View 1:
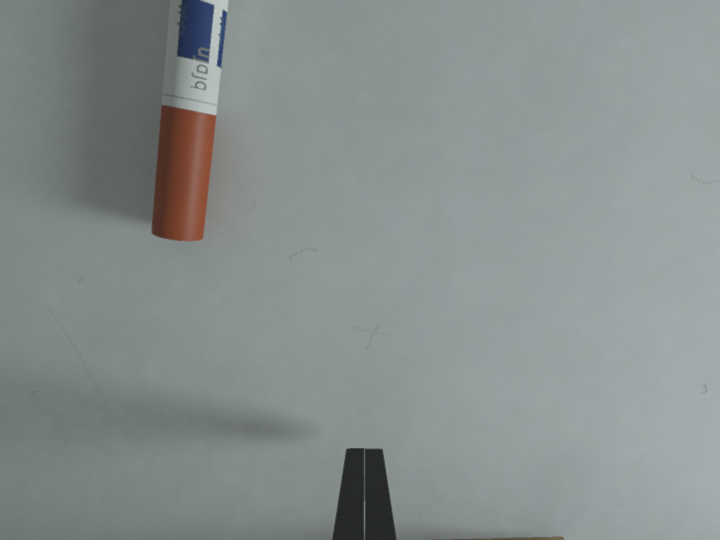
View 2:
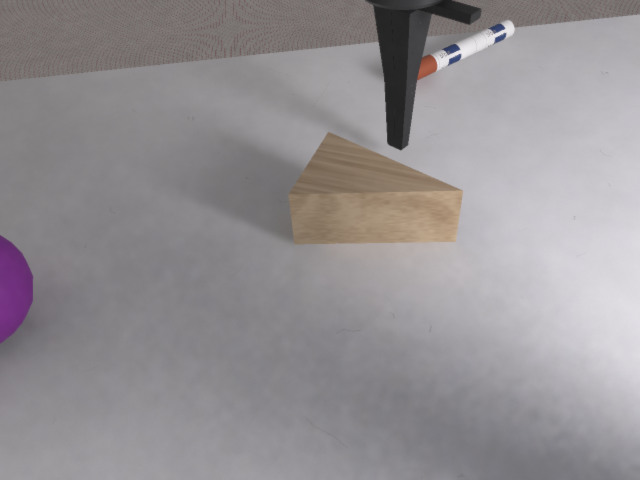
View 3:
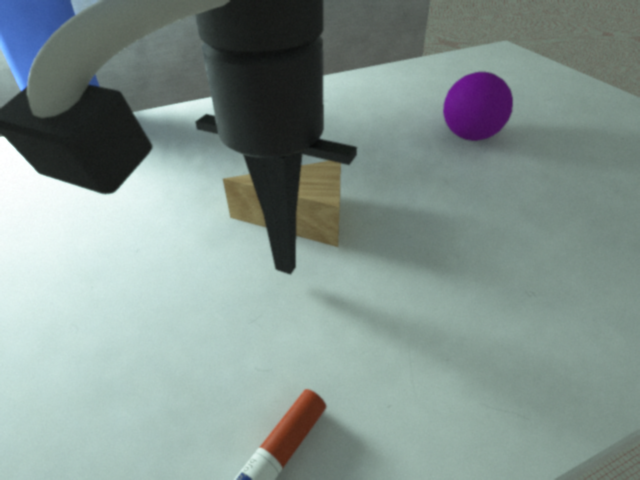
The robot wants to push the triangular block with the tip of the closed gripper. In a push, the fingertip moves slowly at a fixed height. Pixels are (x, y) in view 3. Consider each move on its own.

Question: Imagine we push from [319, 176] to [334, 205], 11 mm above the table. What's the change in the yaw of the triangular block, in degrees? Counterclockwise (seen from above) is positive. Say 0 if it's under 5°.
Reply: -31

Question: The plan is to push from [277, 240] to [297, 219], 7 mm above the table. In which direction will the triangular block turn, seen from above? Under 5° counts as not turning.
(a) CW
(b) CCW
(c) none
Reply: c

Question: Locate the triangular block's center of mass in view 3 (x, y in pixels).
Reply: [301, 200]

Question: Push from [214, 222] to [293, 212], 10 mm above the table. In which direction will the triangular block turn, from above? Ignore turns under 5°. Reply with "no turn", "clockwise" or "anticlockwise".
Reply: clockwise

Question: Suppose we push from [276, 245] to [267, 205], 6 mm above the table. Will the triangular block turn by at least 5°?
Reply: Yes

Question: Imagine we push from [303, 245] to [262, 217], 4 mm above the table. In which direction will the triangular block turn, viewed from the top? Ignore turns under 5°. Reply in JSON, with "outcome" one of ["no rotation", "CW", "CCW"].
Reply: {"outcome": "CW"}

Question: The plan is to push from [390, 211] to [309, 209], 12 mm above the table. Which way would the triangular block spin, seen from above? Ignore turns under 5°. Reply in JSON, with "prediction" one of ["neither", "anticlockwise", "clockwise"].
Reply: {"prediction": "neither"}

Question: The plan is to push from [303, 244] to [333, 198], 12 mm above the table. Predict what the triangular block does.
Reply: It slides, and turns counterclockwise by about 55° (seen from above).

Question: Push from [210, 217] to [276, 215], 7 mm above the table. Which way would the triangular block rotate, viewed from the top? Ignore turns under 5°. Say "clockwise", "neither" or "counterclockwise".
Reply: clockwise
